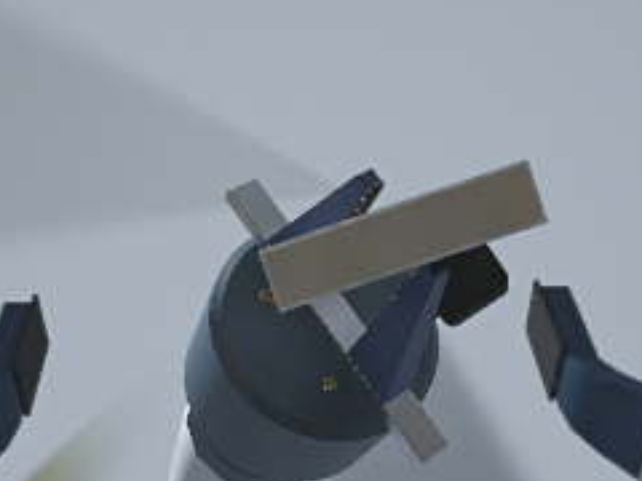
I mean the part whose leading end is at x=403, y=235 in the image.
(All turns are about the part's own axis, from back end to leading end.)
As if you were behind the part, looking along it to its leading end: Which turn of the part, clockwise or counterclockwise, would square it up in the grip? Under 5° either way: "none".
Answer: Clockwise
